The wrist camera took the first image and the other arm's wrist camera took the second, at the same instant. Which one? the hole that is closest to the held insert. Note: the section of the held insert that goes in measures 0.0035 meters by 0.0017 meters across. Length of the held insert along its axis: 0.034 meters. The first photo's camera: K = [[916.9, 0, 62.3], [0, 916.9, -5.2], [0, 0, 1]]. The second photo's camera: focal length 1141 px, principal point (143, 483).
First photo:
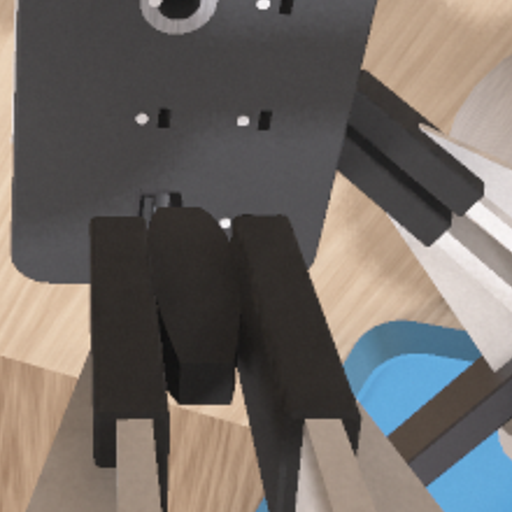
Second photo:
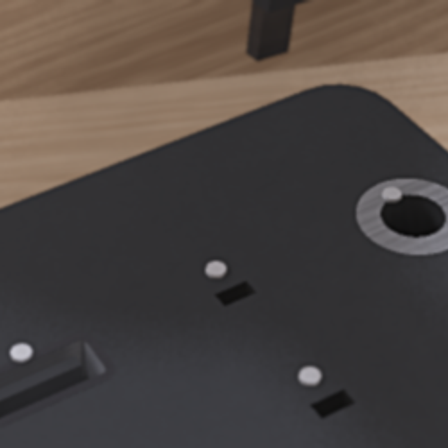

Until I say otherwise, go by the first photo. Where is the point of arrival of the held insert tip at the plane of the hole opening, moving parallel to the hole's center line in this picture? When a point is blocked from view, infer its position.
(153, 100)
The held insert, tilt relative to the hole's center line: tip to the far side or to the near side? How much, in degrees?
7° to the far side
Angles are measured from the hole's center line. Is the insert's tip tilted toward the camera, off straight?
No.
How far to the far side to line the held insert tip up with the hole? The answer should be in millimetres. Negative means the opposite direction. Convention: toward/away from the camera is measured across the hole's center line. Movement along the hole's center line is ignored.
4
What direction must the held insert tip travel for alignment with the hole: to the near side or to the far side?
Far side
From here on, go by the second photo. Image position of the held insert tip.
(267, 53)
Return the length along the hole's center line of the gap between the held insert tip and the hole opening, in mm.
25
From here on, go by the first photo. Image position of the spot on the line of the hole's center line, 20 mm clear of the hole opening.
(181, 196)
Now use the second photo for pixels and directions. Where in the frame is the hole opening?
(235, 293)
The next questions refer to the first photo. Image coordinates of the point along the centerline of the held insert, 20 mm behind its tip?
(190, 296)
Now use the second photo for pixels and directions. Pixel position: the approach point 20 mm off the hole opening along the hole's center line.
(243, 131)
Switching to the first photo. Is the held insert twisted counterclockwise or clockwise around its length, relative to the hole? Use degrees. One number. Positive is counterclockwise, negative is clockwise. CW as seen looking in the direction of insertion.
4
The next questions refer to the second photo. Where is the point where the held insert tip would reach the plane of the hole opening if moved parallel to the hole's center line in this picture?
(252, 268)
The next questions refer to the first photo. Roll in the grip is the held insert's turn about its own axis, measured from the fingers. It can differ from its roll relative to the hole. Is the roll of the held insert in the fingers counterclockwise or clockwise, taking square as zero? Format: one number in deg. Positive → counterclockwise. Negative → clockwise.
0
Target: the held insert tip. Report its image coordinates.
(174, 202)
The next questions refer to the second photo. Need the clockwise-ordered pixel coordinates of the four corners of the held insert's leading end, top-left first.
(245, 54), (277, 44), (288, 52), (256, 62)
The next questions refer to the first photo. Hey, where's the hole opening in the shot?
(164, 118)
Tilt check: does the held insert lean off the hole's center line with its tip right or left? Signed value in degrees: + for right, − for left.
1
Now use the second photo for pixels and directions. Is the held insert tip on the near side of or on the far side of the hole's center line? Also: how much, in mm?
4 mm to the far side
